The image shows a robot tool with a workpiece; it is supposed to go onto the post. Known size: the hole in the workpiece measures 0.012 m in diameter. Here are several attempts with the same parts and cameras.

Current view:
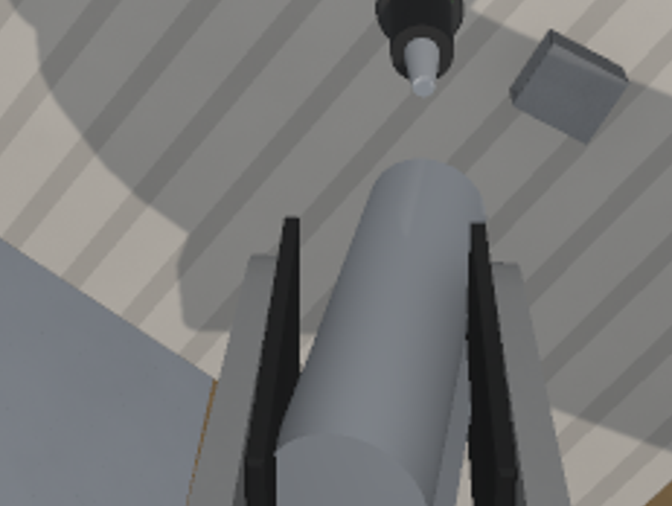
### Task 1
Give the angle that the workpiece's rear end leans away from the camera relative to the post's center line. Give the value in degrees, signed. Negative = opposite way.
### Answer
-2.0
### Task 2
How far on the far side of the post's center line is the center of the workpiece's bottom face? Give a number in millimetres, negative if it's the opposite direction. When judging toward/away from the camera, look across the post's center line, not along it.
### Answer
6.1
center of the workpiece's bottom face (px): [427, 211]

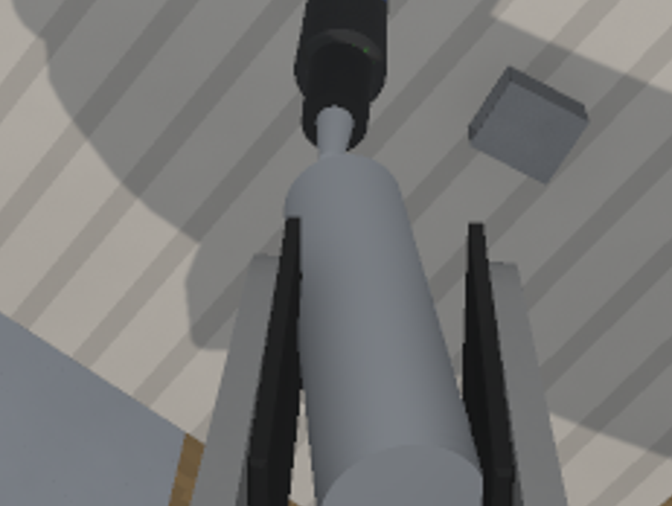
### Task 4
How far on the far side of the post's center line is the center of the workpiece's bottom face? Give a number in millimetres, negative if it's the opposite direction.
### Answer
-0.3
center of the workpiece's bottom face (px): [342, 205]

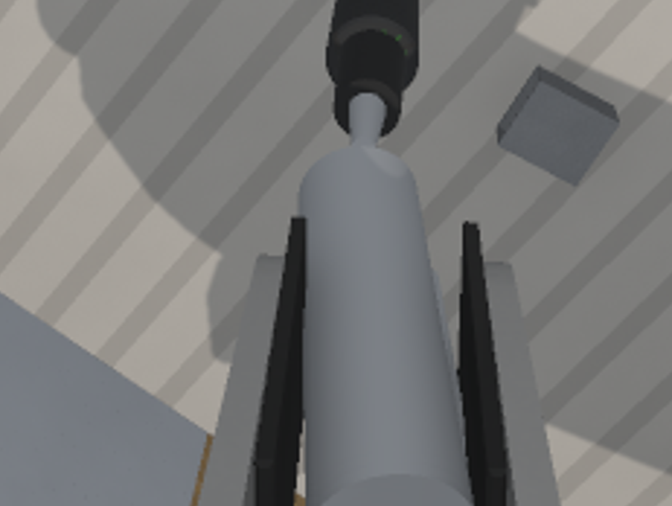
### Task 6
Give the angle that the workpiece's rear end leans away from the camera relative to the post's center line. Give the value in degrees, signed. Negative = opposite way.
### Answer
5.1
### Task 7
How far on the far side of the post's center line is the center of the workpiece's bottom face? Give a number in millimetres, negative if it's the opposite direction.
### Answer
1.5
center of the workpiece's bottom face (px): [357, 194]
